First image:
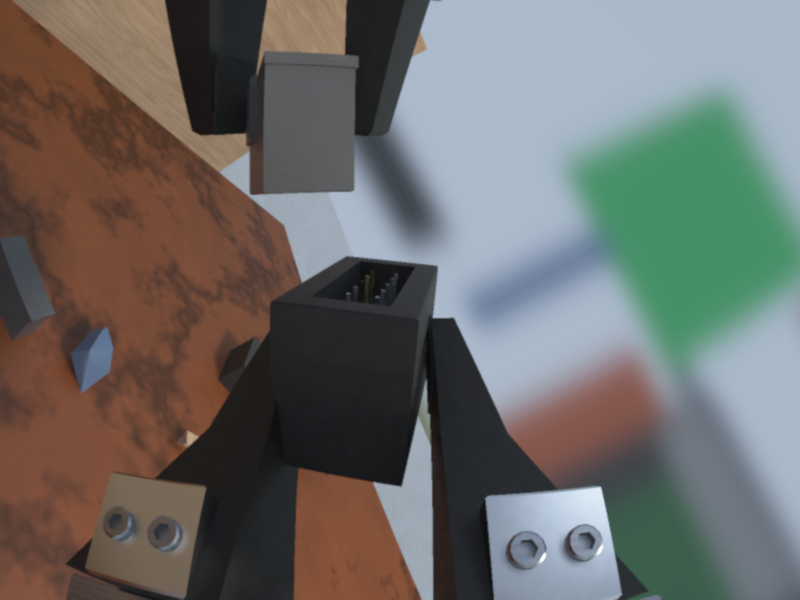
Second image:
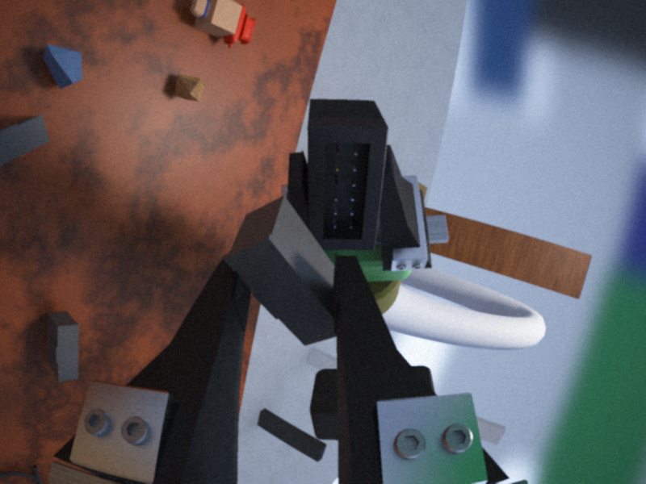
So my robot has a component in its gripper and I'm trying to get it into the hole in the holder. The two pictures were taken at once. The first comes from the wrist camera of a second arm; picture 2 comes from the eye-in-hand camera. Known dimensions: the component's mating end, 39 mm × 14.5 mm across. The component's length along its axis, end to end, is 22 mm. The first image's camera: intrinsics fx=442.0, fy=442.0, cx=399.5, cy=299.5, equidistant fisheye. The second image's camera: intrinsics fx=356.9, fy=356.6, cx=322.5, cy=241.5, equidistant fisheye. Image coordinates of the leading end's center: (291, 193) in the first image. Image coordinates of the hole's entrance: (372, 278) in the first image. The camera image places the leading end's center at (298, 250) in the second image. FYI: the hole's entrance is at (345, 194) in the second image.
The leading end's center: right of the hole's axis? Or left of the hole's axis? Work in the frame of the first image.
left

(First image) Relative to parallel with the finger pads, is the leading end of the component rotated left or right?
right

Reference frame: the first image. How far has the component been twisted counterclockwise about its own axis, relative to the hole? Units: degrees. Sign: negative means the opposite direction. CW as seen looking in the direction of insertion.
30.7

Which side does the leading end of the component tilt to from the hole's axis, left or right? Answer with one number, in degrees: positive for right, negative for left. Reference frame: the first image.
4.1

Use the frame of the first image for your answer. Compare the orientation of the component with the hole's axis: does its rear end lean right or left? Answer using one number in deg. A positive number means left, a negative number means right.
4.1

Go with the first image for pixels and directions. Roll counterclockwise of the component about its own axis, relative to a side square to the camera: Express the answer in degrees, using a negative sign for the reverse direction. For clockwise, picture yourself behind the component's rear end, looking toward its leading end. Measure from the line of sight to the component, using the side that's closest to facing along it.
8.5

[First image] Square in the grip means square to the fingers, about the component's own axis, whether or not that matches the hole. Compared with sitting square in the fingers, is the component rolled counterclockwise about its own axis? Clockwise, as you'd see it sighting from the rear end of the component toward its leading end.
yes

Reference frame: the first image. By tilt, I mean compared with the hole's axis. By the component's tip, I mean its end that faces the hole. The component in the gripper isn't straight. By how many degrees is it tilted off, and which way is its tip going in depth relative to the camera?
1.9°, tip toward the camera

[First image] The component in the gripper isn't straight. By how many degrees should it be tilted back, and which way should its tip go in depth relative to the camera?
1.9°, tip away from the camera

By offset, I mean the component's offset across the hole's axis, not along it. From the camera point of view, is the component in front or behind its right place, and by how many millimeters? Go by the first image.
In front, 5.5 mm

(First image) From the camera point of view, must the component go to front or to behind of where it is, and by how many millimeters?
To behind, 5.5 mm
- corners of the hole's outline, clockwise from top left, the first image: (310, 296), (360, 260), (415, 266), (391, 306)
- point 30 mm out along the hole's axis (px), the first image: (383, 140)
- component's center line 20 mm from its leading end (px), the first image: (292, 94)
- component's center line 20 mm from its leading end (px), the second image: (290, 293)
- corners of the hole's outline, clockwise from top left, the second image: (324, 142), (370, 143), (361, 239), (323, 239)
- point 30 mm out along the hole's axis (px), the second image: (351, 249)
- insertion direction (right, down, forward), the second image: [-0.01, -0.62, 0.79]
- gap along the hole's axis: 17.9 mm
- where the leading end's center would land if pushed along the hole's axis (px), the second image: (300, 219)
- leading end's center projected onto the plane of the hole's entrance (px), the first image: (288, 281)
